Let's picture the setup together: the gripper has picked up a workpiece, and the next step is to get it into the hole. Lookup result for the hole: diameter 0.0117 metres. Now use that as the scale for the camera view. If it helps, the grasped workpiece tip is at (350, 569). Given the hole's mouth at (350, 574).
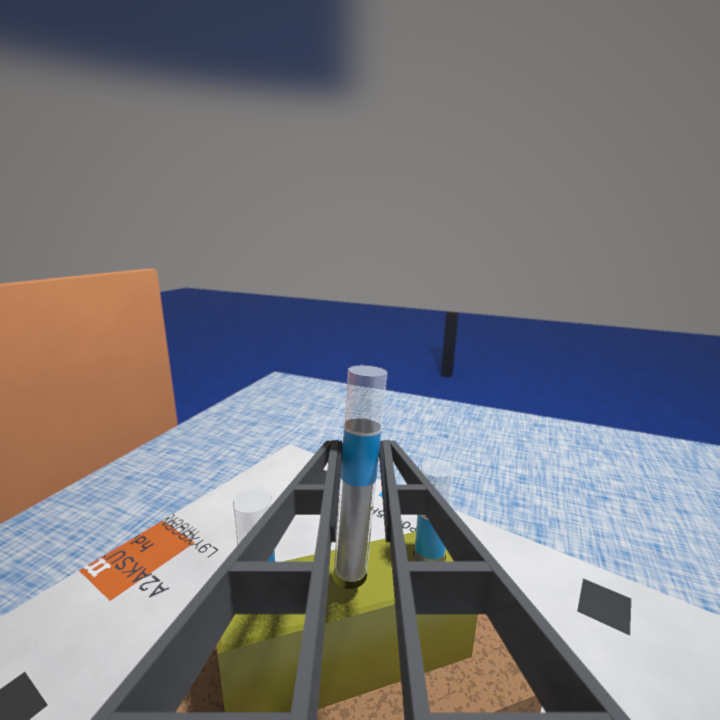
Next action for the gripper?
Tilt the workpiece's upper end 3.5° left and 4.3° towards the camera, pivoting on its tip. Move the workpiece 6.1 mm away from the camera. Then push it straight in.
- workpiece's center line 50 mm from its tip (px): (363, 423)
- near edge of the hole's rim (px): (349, 589)
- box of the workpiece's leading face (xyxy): [335, 558, 365, 581]
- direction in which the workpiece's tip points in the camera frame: [-0.08, 0.97, 0.24]
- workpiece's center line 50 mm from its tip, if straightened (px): (352, 429)
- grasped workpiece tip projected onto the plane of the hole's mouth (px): (350, 589)
